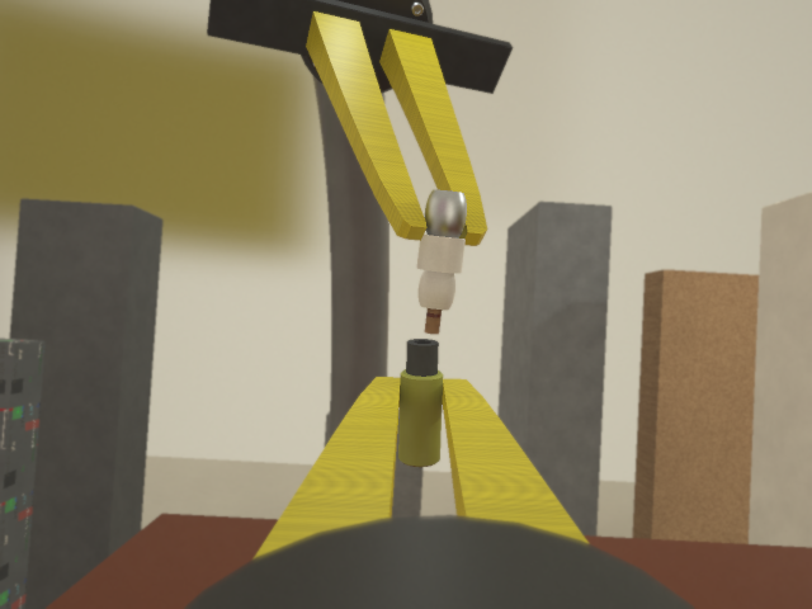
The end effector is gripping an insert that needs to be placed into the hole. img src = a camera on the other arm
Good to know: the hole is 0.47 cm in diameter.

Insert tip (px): (431, 333)
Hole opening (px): (422, 342)
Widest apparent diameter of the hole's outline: 17 px
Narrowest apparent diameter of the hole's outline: 4 px
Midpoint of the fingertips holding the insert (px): (444, 236)
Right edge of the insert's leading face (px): (439, 333)
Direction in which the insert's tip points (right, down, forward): [-0.11, 0.99, 0.12]
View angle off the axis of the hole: 77°
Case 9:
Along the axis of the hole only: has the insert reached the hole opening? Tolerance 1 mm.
Yes
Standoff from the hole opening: 0.3 mm
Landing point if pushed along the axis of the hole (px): (431, 334)
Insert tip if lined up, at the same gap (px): (422, 340)
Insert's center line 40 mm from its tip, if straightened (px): (436, 190)
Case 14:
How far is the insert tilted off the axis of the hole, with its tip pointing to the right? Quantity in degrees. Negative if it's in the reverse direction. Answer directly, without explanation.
-5
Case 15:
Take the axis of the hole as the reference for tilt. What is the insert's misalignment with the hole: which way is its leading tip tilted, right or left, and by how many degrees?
Left, 5 degrees
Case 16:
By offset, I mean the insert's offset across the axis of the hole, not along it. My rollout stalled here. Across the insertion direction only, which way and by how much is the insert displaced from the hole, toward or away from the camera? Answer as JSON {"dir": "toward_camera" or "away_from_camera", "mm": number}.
{"dir": "away_from_camera", "mm": 10.7}
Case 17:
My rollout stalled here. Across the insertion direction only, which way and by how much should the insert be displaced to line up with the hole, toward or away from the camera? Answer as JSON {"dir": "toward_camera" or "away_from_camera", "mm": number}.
{"dir": "toward_camera", "mm": 10.7}
